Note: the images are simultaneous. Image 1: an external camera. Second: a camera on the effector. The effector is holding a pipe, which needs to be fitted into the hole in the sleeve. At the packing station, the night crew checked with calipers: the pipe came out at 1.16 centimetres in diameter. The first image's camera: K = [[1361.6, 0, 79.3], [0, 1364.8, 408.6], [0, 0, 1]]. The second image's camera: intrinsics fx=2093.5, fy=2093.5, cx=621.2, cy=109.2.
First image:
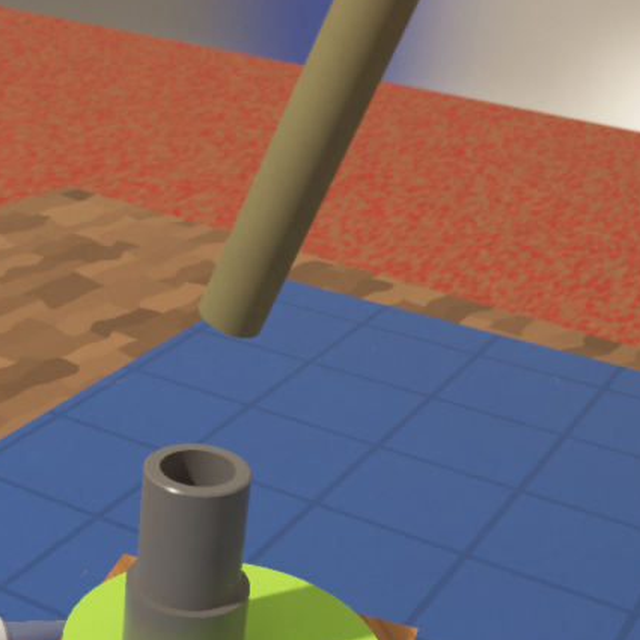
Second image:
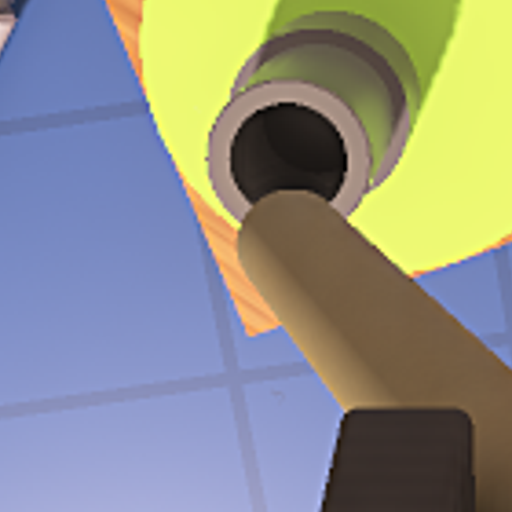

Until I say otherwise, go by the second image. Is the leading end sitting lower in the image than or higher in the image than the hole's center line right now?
lower

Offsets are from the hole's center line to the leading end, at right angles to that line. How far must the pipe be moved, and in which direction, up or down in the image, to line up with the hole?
1.7 mm up

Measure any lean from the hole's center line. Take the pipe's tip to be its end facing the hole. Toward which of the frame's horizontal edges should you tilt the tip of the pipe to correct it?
Toward the top edge

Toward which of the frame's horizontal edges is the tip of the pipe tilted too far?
Toward the bottom edge

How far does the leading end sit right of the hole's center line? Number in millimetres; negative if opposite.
5.2

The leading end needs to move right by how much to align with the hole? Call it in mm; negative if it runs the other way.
-5.2

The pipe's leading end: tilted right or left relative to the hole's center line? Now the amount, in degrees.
18 degrees left

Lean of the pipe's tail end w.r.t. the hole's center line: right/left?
right
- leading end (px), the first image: (229, 318)
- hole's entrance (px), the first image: (197, 468)
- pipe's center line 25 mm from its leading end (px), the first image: (287, 193)
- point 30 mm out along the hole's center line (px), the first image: (210, 318)
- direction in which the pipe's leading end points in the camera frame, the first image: [-0.31, 0.77, 0.56]
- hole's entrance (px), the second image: (288, 160)
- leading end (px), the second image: (291, 243)
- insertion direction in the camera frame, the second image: [0.00, -0.20, 0.98]
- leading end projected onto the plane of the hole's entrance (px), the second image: (332, 174)
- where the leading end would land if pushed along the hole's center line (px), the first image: (214, 481)
